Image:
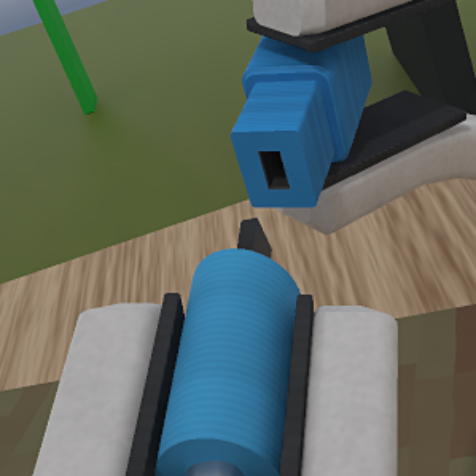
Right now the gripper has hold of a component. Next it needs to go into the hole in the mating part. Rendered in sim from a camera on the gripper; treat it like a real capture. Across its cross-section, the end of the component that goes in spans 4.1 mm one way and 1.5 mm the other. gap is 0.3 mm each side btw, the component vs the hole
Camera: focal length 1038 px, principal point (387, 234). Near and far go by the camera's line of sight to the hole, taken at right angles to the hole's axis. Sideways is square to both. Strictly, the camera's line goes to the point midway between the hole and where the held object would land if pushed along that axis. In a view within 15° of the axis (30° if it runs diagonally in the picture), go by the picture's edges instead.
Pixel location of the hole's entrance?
(274, 170)

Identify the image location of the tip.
(256, 234)

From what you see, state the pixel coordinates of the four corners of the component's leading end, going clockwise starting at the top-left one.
(241, 219), (257, 216), (272, 248), (256, 251)

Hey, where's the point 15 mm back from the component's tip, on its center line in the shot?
(239, 358)

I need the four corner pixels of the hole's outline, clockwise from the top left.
(259, 152), (278, 152), (288, 188), (269, 188)

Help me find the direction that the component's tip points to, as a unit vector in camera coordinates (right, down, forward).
[0.00, -0.67, 0.74]

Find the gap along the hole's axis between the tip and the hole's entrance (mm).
12.6

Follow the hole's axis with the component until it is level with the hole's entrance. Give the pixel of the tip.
(289, 152)

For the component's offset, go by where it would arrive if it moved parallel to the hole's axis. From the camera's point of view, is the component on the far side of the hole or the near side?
The near side

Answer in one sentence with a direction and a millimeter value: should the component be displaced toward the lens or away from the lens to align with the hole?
It should be displaced 3.0 mm away from the lens.

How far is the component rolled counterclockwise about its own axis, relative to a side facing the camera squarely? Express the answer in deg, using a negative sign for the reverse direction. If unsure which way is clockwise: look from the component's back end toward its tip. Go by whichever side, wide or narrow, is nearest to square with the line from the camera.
+25

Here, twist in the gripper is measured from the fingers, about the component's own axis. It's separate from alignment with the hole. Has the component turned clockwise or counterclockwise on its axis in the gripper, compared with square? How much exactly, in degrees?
15 deg counterclockwise

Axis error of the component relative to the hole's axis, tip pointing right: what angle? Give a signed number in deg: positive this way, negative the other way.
-9

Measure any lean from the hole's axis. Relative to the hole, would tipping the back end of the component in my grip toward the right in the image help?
No
